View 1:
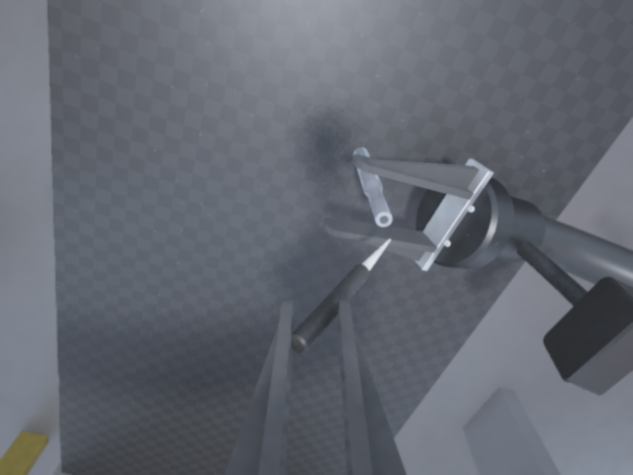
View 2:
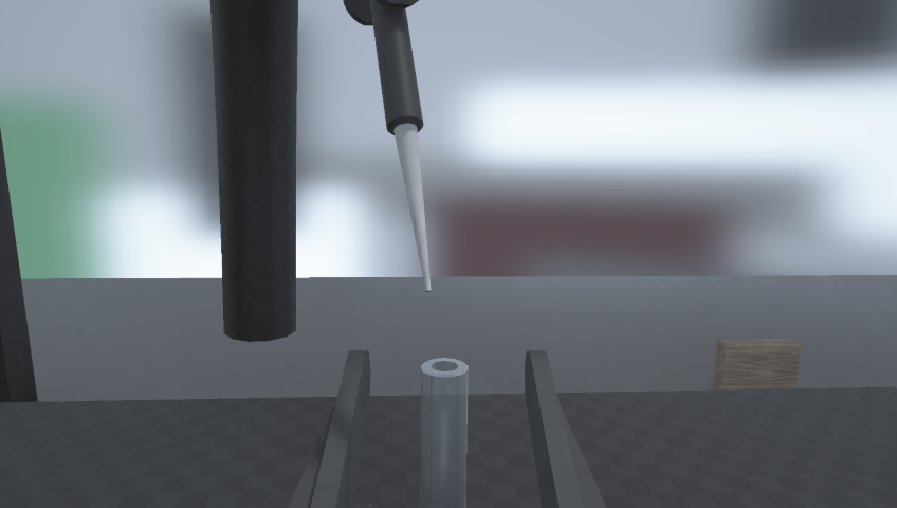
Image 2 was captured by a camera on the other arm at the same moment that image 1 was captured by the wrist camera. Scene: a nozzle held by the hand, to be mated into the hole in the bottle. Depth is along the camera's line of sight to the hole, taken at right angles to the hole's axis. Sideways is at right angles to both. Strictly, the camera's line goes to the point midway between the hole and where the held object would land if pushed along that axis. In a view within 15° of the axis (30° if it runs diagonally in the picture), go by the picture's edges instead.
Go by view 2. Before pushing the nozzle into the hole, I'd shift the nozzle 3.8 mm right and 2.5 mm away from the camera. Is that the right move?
Not yet. Swing the nozzle's tail end 8 degrees right and 30 degrees towards the camera, pivoting on its leading end. Then make that move, and slide it straight in.
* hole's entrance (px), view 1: [384, 219]
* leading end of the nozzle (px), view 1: [389, 239]
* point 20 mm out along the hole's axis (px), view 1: [389, 234]
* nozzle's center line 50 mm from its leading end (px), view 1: [356, 278]
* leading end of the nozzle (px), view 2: [428, 291]
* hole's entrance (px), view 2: [444, 366]
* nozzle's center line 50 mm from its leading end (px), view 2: [401, 102]
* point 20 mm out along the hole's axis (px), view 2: [445, 283]
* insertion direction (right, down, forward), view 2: [-0.01, 0.98, 0.19]
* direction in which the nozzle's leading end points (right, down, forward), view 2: [0.15, 0.94, -0.31]
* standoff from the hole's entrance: 18.9 mm
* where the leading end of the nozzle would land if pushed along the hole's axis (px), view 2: [428, 370]
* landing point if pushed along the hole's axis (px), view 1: [384, 225]
